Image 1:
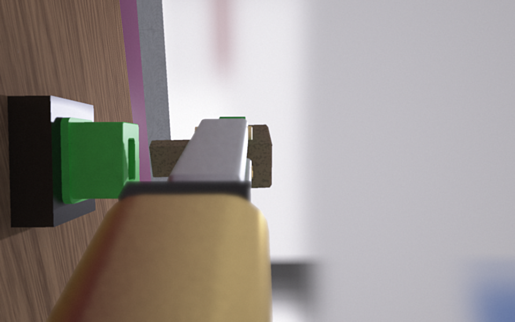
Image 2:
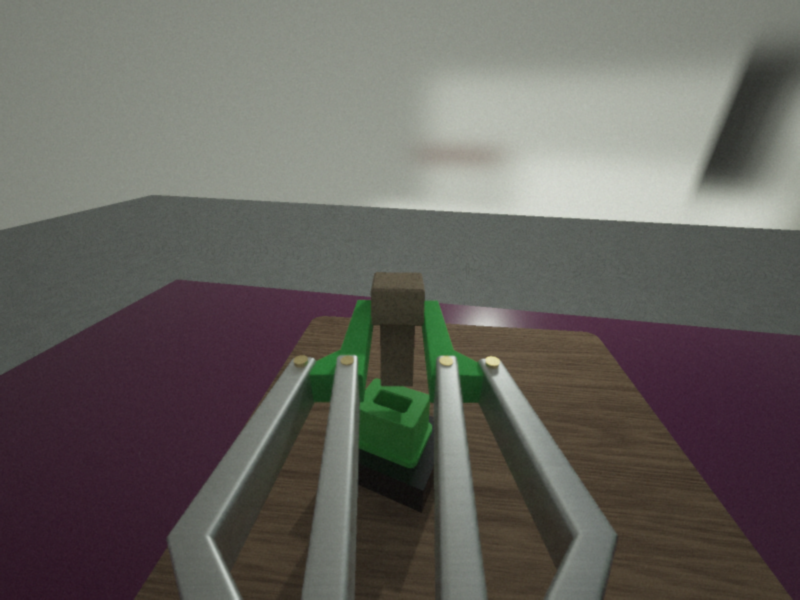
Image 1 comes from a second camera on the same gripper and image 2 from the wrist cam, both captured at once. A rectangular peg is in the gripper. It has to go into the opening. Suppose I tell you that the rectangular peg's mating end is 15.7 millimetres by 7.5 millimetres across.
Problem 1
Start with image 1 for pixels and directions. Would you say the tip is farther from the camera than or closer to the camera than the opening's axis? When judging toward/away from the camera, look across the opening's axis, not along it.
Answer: Farther
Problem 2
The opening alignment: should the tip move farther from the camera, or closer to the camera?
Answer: Closer
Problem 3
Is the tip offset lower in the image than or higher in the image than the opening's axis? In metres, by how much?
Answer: Higher, 0.0002 m
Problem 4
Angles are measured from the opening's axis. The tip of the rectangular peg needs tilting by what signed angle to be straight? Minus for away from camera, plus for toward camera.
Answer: -3.3°
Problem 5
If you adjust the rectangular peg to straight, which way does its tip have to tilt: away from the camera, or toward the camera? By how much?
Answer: Away from the camera, 3.3 degrees
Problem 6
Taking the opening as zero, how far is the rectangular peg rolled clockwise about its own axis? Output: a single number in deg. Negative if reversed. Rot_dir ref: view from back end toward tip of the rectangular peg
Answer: -24.5
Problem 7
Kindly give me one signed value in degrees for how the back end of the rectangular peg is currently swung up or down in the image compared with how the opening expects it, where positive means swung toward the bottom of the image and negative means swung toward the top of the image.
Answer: -1.6°
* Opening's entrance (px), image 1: [131, 159]
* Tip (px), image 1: [152, 158]
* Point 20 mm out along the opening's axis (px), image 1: [176, 159]
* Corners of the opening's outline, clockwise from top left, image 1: [128, 139], [134, 139], [135, 178], [128, 180]
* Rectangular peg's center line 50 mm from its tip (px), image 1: [261, 155]
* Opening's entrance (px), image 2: [392, 400]
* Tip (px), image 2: [396, 382]
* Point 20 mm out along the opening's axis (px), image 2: [392, 368]
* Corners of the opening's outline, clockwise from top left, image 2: [380, 389], [412, 399], [405, 413], [371, 401]
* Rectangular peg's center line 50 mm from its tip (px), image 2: [397, 288]
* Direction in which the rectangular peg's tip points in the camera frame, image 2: [-0.02, 0.91, 0.42]
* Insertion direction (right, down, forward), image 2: [-0.02, 0.88, 0.48]
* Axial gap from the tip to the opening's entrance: 0.0078 m
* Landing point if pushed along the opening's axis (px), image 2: [396, 394]
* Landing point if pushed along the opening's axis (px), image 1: [135, 159]
